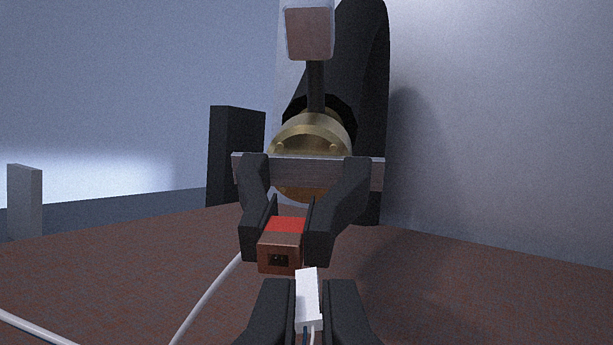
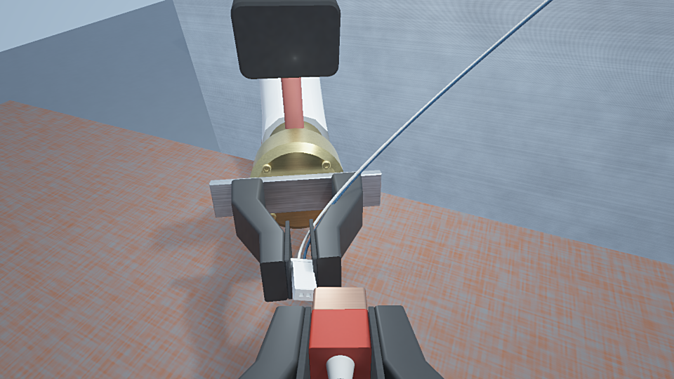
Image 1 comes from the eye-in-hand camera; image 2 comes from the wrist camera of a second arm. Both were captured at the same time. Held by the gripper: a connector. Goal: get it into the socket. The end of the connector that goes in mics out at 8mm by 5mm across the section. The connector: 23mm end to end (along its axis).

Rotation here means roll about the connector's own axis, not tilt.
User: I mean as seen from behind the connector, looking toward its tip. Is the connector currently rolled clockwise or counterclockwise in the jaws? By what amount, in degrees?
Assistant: Counterclockwise, 11.2 degrees
